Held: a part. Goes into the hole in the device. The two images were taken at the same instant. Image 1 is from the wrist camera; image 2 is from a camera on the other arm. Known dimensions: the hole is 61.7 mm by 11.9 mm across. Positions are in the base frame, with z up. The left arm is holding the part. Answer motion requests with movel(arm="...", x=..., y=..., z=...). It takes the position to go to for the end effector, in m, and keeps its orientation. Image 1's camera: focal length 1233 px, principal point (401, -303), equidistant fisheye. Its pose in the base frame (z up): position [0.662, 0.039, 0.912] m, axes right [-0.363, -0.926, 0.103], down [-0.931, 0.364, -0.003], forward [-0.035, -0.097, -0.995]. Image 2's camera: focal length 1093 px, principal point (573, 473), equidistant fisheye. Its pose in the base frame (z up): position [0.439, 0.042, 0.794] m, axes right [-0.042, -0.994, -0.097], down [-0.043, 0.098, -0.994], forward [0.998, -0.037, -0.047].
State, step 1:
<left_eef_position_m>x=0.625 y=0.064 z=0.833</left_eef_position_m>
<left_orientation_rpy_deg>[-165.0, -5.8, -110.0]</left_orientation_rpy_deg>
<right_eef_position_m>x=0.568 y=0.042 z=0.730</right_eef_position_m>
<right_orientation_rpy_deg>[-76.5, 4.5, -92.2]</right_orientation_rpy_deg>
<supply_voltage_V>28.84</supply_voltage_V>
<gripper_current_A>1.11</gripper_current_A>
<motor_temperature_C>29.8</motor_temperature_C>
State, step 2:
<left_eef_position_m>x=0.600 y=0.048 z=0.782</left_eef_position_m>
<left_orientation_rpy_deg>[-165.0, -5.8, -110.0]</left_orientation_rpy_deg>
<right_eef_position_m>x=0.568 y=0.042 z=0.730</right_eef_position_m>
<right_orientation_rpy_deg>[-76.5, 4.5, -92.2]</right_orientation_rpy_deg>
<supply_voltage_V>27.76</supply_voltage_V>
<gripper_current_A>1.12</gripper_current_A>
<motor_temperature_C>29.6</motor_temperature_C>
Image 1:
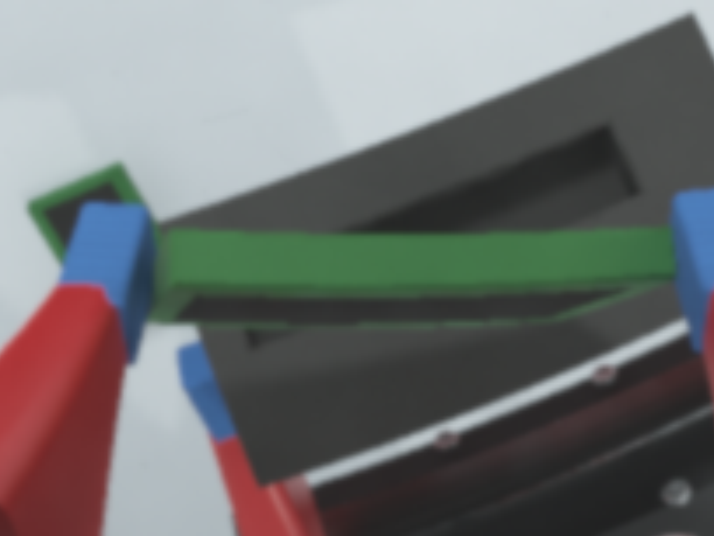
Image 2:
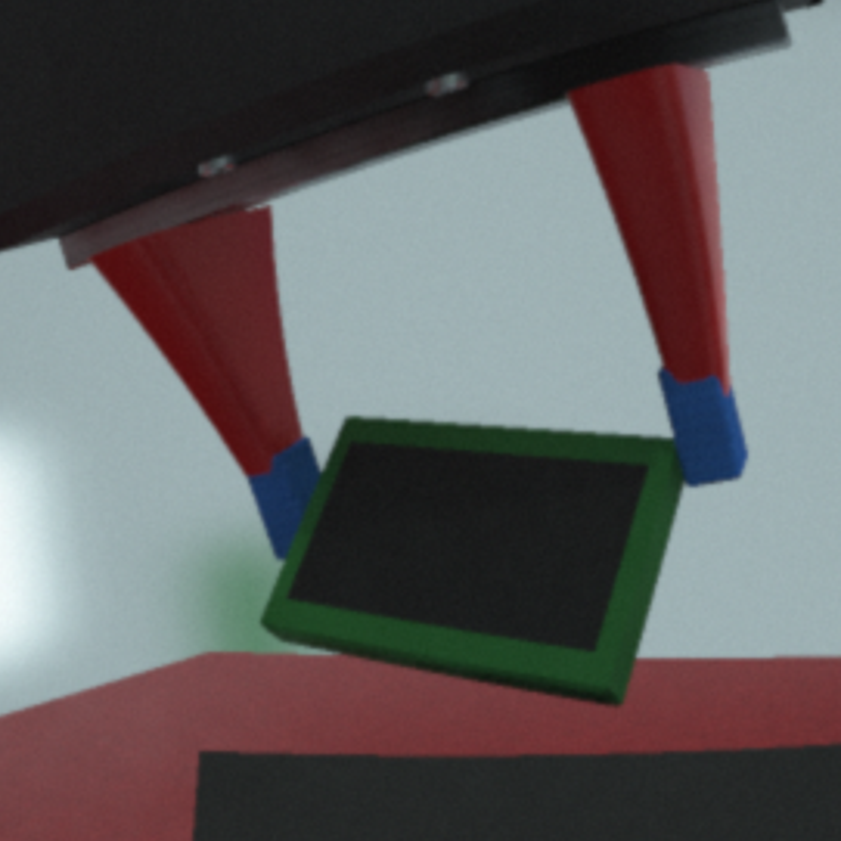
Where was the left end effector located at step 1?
x=0.625 y=0.064 z=0.833
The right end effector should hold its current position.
movel(arm="right", x=0.568, y=0.042, z=0.730)
